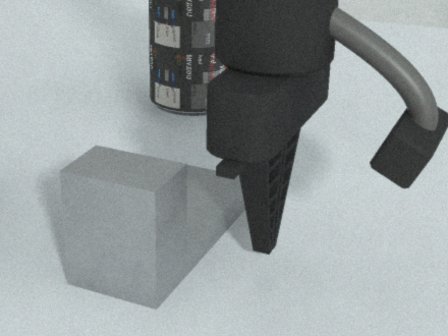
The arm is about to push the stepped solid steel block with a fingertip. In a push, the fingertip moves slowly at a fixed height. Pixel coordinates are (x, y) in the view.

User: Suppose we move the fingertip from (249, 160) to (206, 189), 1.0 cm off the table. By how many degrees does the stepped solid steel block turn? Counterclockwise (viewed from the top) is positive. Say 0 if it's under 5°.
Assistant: 0
